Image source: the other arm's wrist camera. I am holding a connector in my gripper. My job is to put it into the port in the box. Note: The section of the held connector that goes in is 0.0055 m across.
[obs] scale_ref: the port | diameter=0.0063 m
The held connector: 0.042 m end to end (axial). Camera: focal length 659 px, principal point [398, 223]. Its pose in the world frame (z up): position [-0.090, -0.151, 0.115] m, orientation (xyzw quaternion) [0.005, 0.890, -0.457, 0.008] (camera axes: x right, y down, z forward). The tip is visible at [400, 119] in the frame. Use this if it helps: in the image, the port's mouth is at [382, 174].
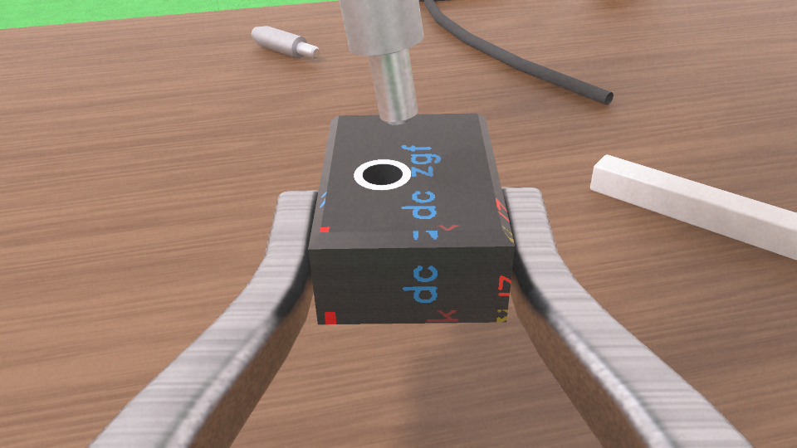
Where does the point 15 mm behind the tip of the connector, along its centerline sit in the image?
[381, 12]
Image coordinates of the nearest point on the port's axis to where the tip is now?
[380, 110]
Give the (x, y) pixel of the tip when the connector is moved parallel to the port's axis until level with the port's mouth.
[401, 184]
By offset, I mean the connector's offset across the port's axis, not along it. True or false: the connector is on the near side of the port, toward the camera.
True
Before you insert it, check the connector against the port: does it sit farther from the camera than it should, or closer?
Closer
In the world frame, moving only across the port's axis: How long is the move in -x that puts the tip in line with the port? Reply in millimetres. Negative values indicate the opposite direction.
-2.9
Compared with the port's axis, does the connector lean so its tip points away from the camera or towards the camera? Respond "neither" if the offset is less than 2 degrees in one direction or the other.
towards
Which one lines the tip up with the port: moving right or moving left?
left
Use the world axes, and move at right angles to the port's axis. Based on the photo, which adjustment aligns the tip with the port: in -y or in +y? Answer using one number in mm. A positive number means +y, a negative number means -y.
-2.8
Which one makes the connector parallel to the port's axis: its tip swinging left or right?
left
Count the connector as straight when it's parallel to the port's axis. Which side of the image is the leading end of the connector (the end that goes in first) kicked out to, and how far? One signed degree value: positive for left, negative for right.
-8.3°
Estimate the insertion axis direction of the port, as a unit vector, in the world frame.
[0.00, -0.01, -1.00]
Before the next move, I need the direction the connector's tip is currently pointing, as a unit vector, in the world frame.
[-0.15, 0.07, -0.99]
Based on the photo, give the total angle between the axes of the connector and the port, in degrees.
9.7 degrees
